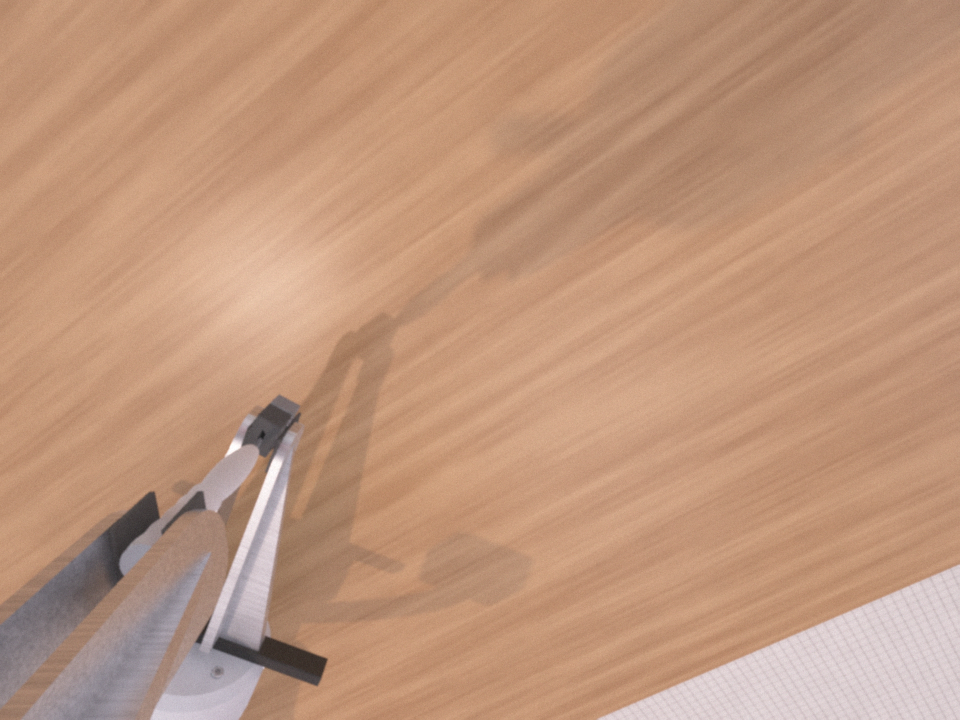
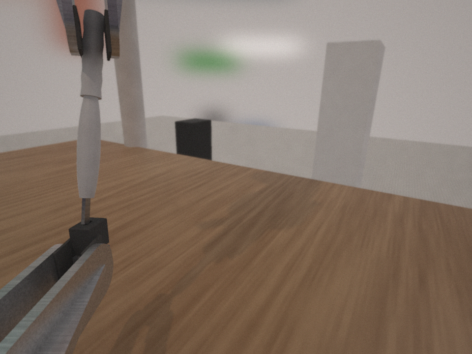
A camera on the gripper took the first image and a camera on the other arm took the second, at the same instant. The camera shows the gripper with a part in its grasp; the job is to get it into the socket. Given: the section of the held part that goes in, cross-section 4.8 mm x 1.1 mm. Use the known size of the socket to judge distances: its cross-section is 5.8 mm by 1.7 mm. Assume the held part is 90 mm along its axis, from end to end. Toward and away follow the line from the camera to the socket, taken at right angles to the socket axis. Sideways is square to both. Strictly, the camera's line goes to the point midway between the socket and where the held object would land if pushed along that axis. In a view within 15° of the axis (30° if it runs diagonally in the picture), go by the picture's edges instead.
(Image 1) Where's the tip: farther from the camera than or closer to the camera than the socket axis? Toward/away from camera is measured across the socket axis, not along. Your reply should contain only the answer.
Farther
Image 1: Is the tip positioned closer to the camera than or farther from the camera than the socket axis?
Farther
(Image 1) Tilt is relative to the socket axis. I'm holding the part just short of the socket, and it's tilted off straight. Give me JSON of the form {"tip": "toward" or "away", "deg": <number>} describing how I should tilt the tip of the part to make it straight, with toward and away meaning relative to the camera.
{"tip": "toward", "deg": 11.8}
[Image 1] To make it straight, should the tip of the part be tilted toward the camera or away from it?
The tip should be tilted 11.8° toward the camera.
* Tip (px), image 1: (258, 444)
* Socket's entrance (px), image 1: (261, 437)
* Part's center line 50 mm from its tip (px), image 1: (210, 492)
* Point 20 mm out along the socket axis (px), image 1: (238, 462)
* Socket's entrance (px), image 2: (88, 222)
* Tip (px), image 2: (85, 223)
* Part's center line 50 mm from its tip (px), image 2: (90, 108)
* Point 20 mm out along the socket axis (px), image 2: (83, 178)
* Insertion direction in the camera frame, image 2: [-0.01, 0.97, 0.22]
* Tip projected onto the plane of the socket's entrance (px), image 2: (86, 224)
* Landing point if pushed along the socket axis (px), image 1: (259, 443)
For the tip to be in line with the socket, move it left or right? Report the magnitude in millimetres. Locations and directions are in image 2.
Right, 1.1 mm
